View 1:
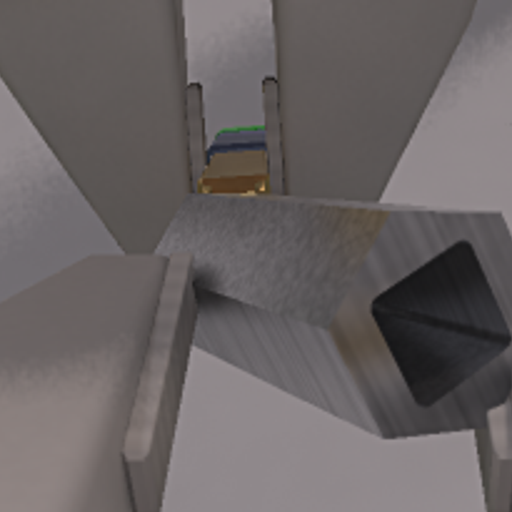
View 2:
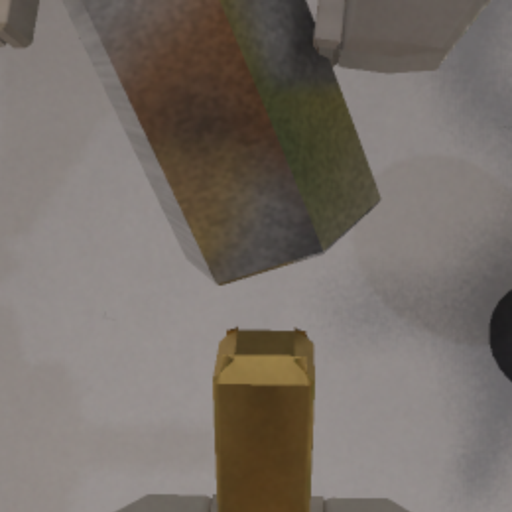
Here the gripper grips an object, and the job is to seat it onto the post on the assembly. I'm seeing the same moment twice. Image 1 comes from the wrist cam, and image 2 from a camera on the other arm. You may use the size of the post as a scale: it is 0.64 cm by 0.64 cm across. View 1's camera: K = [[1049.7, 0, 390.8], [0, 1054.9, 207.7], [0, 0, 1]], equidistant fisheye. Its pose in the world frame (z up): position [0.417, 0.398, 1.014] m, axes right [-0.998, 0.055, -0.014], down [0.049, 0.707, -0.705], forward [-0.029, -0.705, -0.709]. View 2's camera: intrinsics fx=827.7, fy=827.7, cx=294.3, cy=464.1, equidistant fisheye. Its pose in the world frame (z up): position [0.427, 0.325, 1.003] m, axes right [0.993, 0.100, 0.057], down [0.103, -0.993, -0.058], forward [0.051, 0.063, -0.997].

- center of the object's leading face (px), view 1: [225, 267]
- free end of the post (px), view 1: [235, 215]
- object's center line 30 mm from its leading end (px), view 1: [417, 317]
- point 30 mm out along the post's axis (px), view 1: [225, 282]
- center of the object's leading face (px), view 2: [282, 233]
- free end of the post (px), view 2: [265, 342]
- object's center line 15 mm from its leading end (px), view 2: [189, 17]
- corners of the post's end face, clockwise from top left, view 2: [227, 324], [305, 326], [306, 361], [221, 360]
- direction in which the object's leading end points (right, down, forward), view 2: [0.36, 0.75, 0.56]
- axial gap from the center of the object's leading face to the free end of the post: 6.3 mm
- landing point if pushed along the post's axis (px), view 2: [281, 321]
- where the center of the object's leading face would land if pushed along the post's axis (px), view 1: [227, 254]

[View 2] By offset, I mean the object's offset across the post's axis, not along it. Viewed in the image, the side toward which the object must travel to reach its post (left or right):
Left

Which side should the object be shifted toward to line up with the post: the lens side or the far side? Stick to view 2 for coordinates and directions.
the lens side

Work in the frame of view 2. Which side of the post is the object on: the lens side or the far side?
the far side

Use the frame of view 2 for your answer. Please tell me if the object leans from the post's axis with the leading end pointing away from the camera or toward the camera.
away

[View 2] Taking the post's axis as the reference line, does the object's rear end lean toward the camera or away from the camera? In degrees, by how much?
toward, 2 degrees

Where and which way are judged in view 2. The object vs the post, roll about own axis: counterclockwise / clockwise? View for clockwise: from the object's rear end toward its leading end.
counterclockwise

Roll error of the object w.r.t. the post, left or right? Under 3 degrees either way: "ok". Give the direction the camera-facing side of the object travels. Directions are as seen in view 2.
right

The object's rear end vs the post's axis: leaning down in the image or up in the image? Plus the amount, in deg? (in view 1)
up, 4 degrees
